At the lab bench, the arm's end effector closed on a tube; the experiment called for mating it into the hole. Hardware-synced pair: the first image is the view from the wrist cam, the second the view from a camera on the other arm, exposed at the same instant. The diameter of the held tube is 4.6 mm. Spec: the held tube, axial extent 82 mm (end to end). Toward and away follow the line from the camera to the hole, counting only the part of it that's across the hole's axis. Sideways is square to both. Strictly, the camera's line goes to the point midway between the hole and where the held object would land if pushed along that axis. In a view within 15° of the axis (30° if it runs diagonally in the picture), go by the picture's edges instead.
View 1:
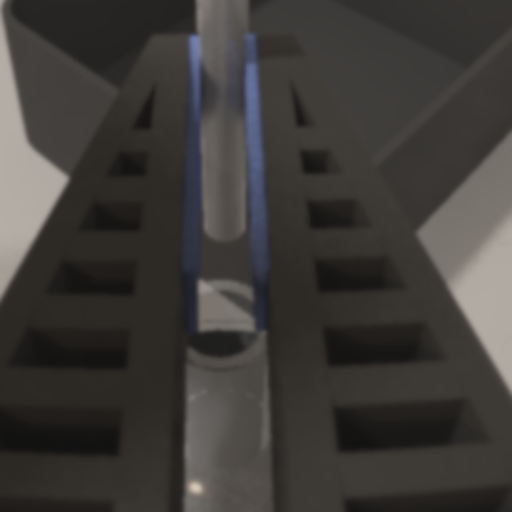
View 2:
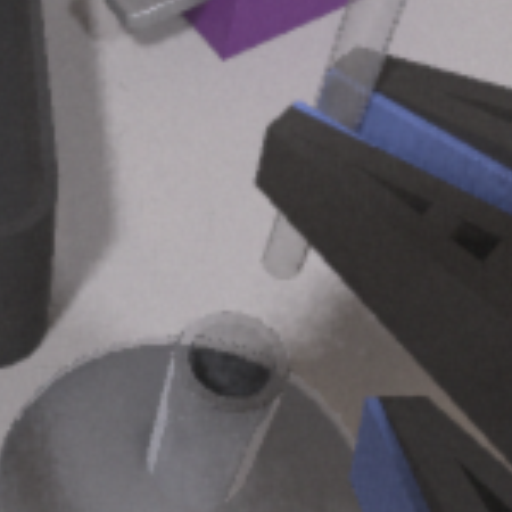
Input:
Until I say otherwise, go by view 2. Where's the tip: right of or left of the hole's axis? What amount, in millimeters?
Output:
Right, 1.8 mm
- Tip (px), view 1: (224, 226)
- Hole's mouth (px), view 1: (220, 323)
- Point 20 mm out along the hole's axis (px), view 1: (218, 228)
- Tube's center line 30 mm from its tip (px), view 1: (222, 18)
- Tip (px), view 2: (282, 263)
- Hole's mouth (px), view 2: (232, 359)
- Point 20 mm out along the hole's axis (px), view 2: (262, 270)
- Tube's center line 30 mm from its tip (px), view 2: (352, 69)
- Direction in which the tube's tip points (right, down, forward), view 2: [-0.02, 0.46, 0.89]
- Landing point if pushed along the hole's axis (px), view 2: (245, 363)
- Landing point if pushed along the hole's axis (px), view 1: (226, 332)
